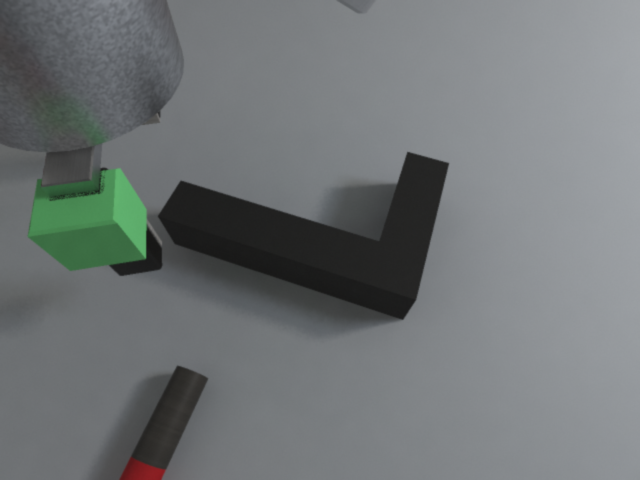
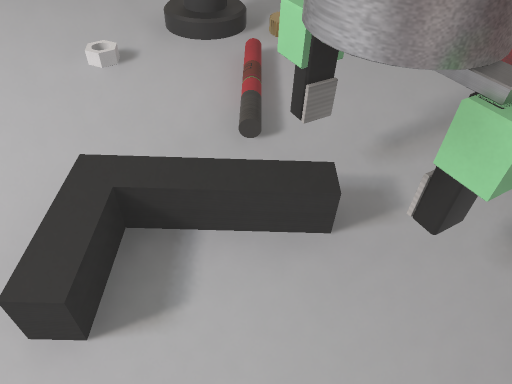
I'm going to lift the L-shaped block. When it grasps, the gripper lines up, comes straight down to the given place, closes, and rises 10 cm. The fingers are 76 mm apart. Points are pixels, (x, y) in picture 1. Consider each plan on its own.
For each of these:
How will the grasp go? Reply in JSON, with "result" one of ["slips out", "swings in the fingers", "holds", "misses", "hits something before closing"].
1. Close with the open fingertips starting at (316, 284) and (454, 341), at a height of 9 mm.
{"result": "hits something before closing"}
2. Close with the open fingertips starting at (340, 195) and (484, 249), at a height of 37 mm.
{"result": "misses"}
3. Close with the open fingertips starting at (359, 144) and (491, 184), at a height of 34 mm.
{"result": "misses"}
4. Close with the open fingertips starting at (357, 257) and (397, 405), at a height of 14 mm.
{"result": "hits something before closing"}
